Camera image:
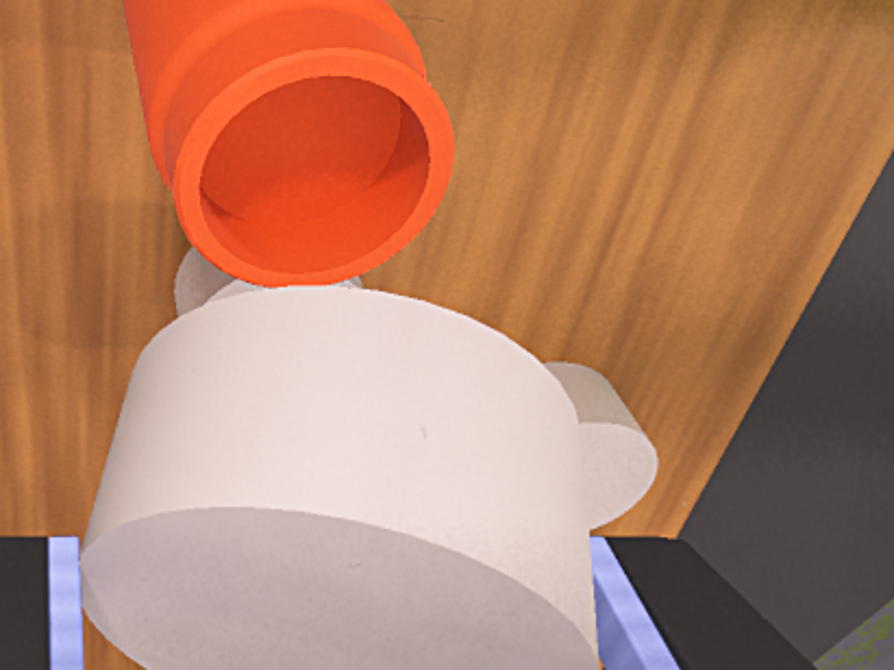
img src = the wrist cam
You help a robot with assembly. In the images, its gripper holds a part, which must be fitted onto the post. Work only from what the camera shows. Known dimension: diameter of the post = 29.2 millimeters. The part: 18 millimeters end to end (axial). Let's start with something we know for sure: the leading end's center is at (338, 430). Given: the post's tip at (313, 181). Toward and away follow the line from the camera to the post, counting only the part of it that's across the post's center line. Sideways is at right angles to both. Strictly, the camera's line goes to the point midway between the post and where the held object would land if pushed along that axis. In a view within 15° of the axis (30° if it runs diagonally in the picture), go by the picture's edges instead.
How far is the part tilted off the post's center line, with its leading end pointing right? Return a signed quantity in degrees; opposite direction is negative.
20
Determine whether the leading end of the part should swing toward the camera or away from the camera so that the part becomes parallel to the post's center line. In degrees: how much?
away, 4 degrees
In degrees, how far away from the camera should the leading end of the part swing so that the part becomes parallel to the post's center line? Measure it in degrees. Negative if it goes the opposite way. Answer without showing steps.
4
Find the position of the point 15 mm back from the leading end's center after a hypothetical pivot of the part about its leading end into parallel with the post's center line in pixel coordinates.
(391, 583)
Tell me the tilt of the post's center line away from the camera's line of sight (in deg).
34 degrees
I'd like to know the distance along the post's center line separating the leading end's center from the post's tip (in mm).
32.0 mm
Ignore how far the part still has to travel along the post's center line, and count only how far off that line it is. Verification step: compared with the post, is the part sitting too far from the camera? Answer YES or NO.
YES
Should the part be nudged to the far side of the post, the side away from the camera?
No
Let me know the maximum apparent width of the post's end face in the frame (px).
278 px
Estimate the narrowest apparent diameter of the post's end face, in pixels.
222 px
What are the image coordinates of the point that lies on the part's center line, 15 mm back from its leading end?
(319, 599)
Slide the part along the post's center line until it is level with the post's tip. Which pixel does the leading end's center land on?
(266, 219)
